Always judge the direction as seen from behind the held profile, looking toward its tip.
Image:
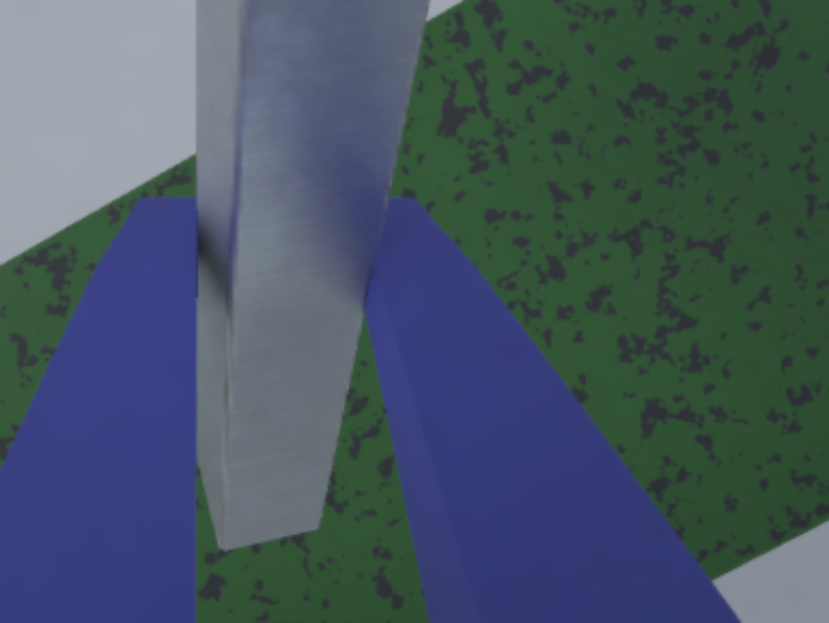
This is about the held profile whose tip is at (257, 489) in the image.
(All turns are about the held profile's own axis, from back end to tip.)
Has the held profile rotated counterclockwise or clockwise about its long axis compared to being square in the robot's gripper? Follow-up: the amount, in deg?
13 degrees counterclockwise
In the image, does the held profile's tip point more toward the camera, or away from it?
away
